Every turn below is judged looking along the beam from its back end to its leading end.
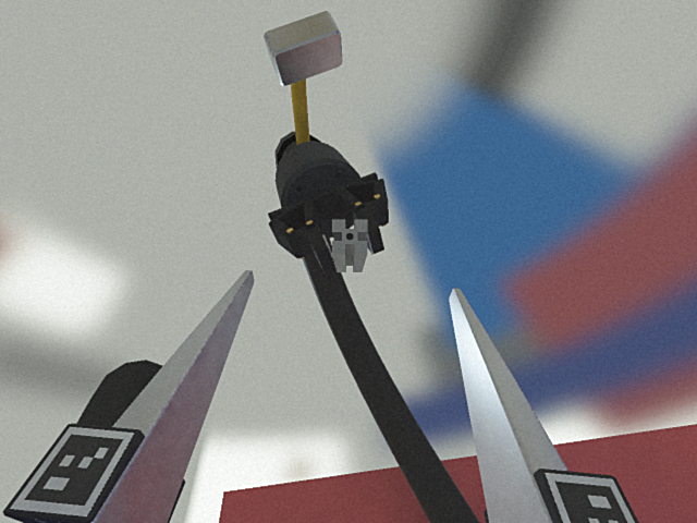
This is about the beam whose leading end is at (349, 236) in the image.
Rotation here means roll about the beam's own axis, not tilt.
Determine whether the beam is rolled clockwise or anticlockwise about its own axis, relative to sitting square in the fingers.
anticlockwise

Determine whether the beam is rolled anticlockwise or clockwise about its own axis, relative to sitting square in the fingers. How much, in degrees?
22° anticlockwise
